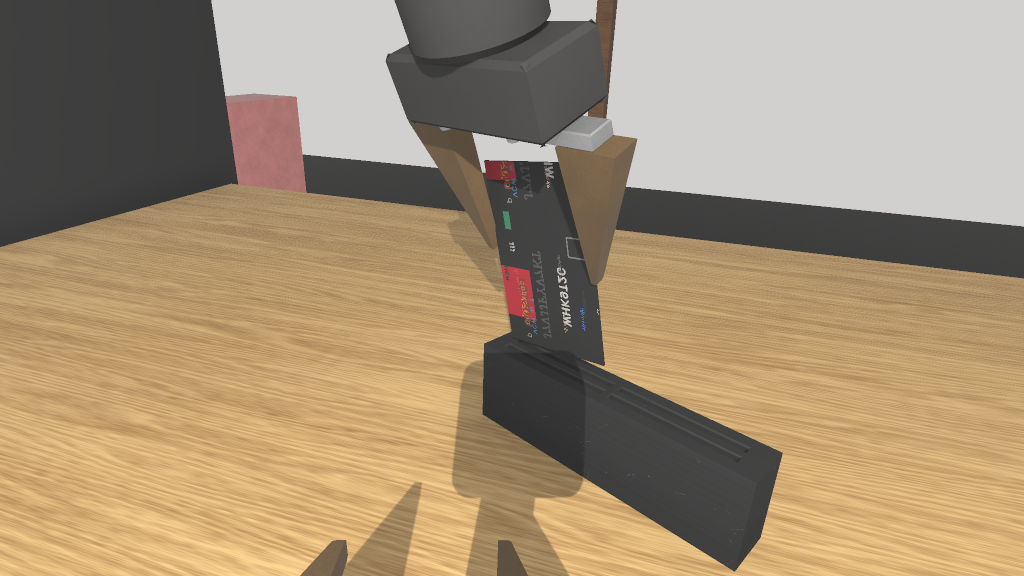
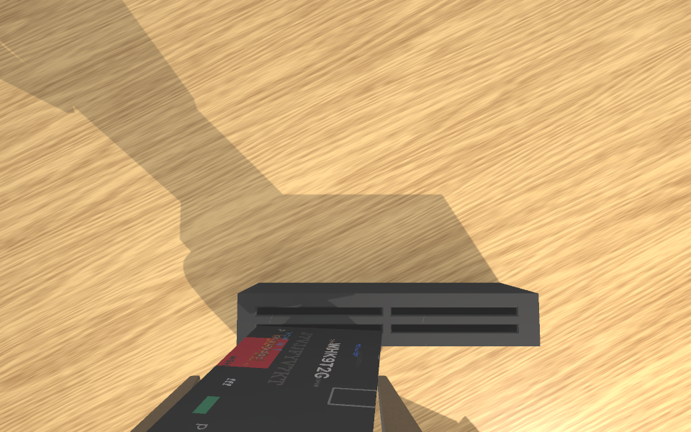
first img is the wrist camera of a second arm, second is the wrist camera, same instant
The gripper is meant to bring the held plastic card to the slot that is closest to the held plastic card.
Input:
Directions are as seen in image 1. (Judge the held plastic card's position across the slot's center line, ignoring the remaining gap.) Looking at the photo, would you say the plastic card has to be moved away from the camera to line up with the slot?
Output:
No
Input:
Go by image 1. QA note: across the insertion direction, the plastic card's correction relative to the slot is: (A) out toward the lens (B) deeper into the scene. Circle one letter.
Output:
A
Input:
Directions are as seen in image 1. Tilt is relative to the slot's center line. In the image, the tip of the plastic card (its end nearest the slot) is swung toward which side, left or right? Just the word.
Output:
right
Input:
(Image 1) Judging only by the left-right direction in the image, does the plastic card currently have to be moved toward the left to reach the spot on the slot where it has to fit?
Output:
Yes
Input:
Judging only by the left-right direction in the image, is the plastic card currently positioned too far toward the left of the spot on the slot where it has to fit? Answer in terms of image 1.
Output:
No
